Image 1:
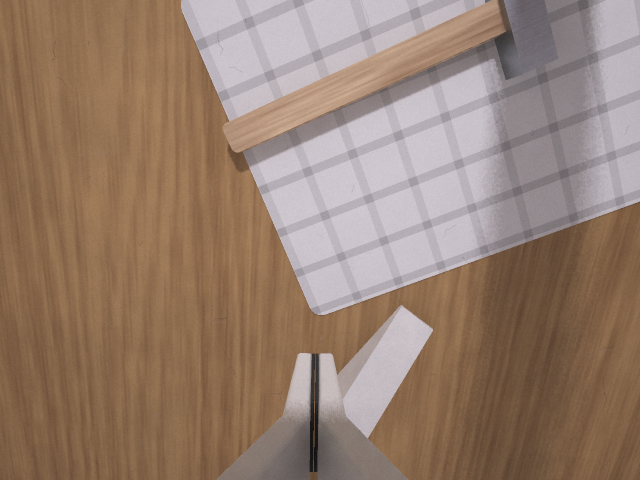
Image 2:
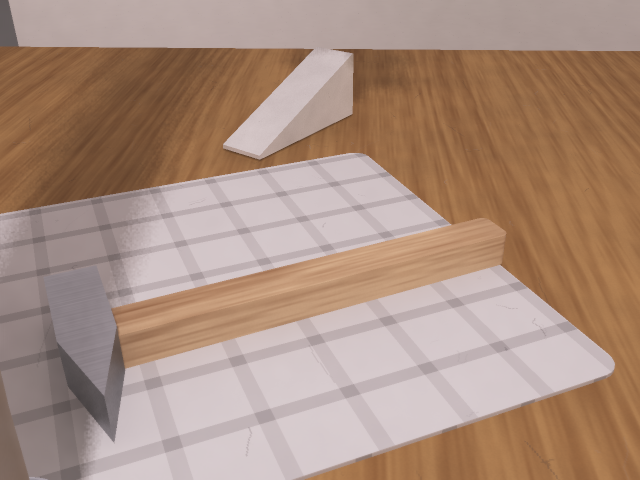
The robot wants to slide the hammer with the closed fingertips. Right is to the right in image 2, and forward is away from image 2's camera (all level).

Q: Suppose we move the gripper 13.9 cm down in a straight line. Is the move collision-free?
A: Yes
